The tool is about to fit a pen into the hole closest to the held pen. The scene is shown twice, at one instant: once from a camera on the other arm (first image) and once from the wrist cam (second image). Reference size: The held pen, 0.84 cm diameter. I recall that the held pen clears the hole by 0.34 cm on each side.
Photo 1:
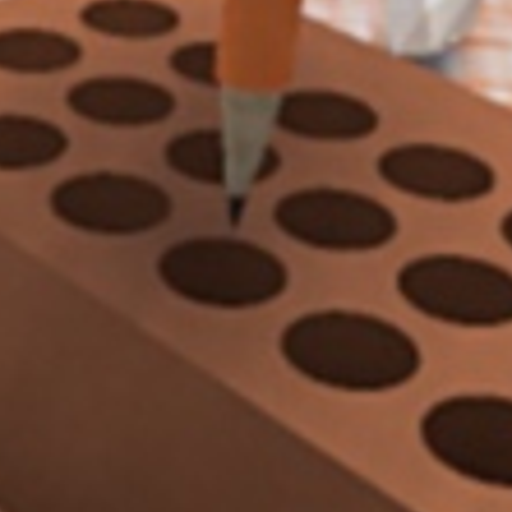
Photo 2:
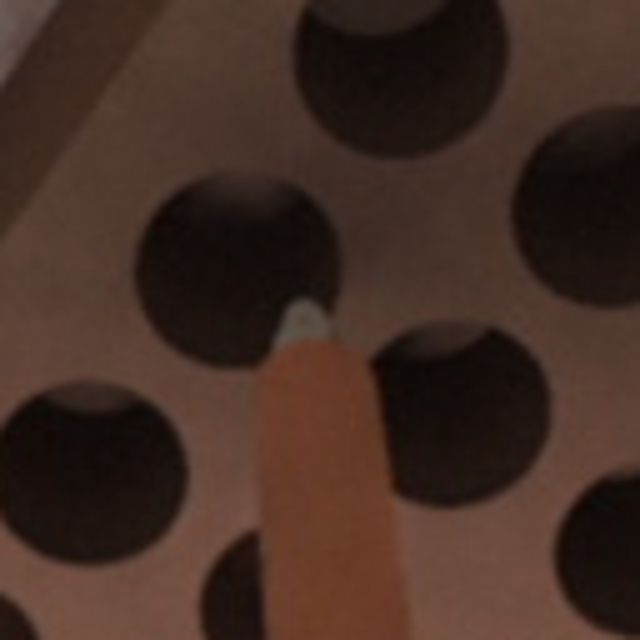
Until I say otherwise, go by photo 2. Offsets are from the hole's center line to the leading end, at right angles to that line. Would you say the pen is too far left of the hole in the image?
No
